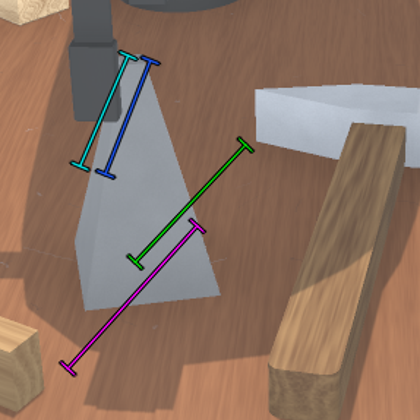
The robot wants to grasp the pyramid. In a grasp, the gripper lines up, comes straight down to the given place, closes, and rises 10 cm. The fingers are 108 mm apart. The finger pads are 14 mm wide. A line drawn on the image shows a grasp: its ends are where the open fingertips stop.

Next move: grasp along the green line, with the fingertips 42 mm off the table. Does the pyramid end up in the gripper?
No
